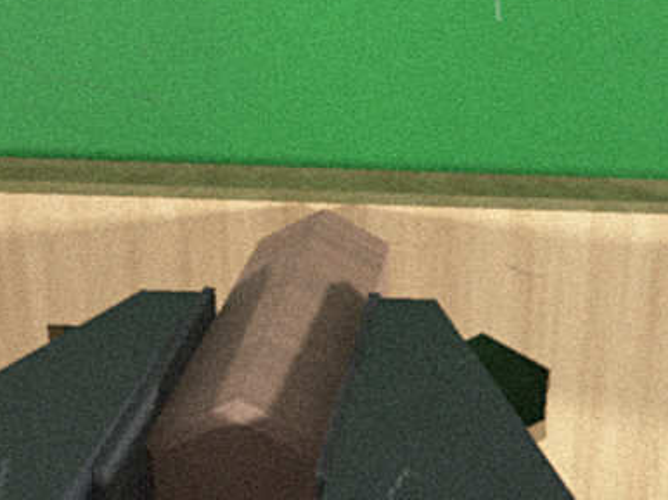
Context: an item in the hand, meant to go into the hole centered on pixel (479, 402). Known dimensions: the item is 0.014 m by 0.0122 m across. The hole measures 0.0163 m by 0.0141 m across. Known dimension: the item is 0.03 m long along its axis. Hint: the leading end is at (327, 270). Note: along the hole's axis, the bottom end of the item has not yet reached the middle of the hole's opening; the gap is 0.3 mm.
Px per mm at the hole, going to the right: 9.8
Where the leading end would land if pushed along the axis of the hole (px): (327, 268)
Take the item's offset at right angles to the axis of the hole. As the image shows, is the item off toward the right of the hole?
No
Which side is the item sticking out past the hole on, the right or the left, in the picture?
left
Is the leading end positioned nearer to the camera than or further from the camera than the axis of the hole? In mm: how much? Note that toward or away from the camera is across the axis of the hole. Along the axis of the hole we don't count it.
Nearer, 12.0 mm
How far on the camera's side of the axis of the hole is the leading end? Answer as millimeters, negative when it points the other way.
12.0
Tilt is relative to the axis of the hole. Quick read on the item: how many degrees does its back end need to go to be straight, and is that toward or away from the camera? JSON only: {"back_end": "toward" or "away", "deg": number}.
{"back_end": "toward", "deg": 2}
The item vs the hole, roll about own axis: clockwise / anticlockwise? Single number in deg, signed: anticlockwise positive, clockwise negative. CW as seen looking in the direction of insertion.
0
